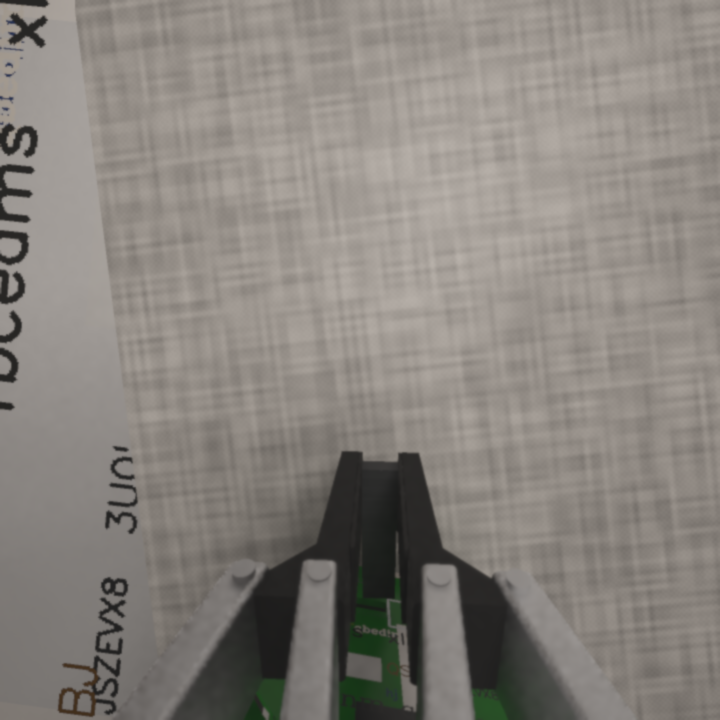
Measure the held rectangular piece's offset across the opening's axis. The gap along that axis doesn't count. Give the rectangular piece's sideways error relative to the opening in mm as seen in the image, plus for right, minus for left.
+2.3 mm
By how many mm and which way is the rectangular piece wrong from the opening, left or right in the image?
2.3 mm right
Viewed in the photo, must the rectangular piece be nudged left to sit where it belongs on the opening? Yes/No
Yes
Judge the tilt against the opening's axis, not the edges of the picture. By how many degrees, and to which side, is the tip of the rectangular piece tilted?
7° to the right
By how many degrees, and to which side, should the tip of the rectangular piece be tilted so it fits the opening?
7° to the left
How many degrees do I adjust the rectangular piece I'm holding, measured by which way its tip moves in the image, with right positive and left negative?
-7°
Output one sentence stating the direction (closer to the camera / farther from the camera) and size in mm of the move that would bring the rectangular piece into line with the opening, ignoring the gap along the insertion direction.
Move it 1.7 mm closer to the camera.
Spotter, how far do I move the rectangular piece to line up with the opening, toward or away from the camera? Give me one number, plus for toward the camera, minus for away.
+1.7 mm
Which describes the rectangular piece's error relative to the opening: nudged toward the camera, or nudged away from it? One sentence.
It's nudged away from the camera.
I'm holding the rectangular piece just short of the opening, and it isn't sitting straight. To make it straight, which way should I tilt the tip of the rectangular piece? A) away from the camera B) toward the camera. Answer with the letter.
B
